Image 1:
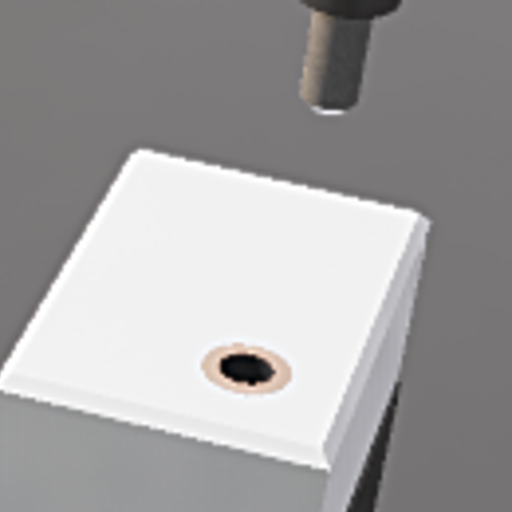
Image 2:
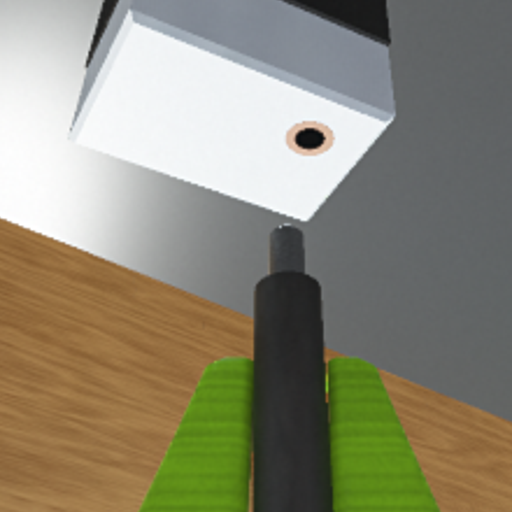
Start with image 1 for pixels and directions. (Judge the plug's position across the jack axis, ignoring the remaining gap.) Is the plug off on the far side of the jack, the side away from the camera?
Yes
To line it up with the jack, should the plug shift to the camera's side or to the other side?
the camera's side
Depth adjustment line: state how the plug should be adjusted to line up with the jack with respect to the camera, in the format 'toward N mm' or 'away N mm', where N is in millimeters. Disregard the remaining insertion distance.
toward 5 mm
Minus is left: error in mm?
4 mm
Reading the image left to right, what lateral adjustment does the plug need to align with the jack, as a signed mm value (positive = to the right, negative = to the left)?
-4 mm
